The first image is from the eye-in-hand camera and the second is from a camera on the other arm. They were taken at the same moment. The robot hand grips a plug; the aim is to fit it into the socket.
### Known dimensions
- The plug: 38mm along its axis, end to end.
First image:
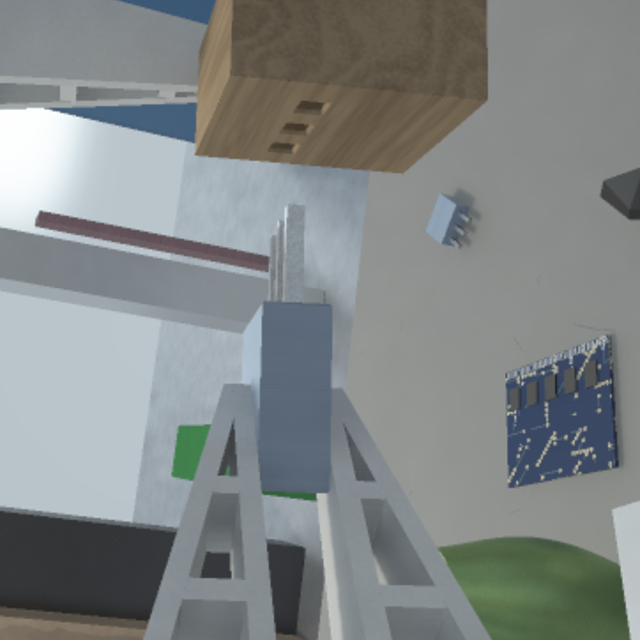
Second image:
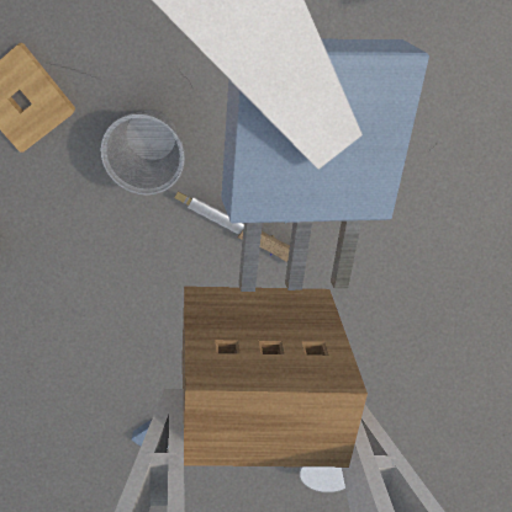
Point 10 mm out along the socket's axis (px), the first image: (295, 196)
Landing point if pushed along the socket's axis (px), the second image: (284, 349)
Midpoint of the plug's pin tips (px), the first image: (286, 223)

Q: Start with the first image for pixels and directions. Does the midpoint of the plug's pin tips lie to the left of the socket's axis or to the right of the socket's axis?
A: Left

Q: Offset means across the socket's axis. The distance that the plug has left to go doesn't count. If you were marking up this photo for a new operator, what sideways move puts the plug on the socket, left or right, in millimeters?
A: Right, 1.2 mm
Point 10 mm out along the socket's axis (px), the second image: (277, 300)
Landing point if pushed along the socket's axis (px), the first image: (288, 134)
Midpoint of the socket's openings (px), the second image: (271, 347)

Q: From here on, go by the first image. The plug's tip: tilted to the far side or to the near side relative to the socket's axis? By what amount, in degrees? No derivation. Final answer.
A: 0 degrees
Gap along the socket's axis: 13.3 mm

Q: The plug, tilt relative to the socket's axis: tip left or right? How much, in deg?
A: 0 degrees

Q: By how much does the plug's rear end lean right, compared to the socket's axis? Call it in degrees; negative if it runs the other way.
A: 0

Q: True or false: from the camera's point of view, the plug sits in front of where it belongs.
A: False

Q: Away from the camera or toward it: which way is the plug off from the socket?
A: away
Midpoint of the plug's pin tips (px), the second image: (293, 286)

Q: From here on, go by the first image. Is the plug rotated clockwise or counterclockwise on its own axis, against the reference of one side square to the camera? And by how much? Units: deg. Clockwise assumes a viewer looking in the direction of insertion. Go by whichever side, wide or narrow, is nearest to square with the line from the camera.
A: 8 degrees clockwise
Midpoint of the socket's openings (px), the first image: (296, 129)

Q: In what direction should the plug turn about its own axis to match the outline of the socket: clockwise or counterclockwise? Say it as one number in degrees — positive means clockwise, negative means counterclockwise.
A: +6
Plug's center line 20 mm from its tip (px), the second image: (309, 172)
